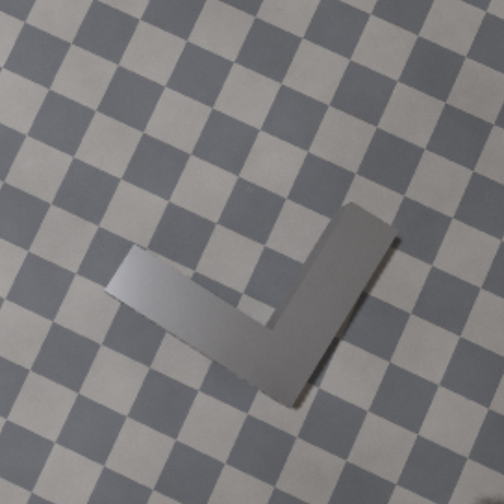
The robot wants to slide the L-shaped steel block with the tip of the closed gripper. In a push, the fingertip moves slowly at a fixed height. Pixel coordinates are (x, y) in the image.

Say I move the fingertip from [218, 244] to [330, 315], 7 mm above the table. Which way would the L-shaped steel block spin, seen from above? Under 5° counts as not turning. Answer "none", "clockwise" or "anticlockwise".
clockwise
